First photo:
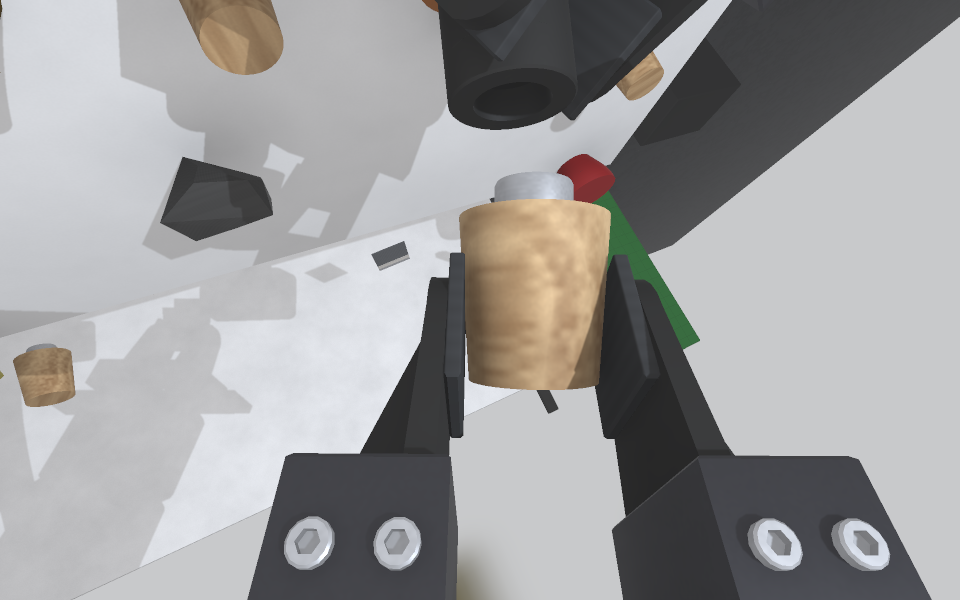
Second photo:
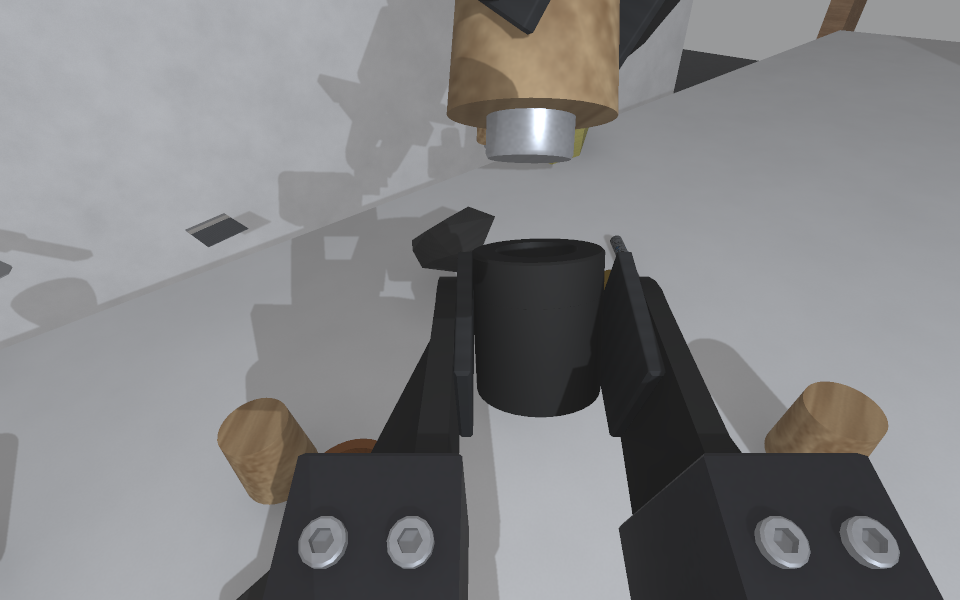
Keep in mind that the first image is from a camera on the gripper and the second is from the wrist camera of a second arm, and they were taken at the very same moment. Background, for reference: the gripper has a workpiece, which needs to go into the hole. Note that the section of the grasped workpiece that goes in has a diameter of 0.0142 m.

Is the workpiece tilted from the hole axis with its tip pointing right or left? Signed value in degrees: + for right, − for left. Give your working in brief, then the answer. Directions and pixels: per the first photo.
Tip at (533, 183)
30 mm back along its center line: (532, 349)
If it were straight, that would be at (551, 348)
The difference has a component of 18.4 px left
At about 5.64 px/mm, that's 18.4 / 5.64 = 3.3 mm
Its back end leans asin(3.3 / 30) = 6° that way, so its tip points right
Final answer: 6
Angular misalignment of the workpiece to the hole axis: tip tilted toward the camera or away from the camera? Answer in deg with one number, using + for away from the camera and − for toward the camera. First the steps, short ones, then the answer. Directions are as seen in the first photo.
If it were straight, the workpiece would be seen about 74° from end-on
It's seen about 73° from end-on
Its back end leans 74 - 73 = 1° toward the camera, so its tip points away from the camera
Final answer: 1
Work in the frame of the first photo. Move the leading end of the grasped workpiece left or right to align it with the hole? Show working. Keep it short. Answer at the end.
Tip at (533, 183), hole at (512, 103)
Gap along the axis ≈ 15.2 mm
Pushed straight in, it lands at (524, 101)
Its miss has a component of 12.5 px right
Scale that way ≈ 5.53 px/mm
Offset = 12.5 / 5.53 = 2.3 mm
Final answer: Left
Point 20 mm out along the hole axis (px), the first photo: (524, 211)
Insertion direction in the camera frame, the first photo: [-0.10, -0.99, 0.04]
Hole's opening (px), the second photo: (536, 248)
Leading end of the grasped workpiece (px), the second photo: (528, 159)
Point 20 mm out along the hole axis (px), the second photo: (535, 128)
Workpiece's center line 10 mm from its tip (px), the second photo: (531, 93)
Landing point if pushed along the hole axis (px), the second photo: (530, 251)
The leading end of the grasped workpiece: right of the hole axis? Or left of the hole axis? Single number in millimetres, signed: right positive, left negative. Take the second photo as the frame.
-1.1
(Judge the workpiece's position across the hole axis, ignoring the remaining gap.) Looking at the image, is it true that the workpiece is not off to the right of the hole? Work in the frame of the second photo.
Yes
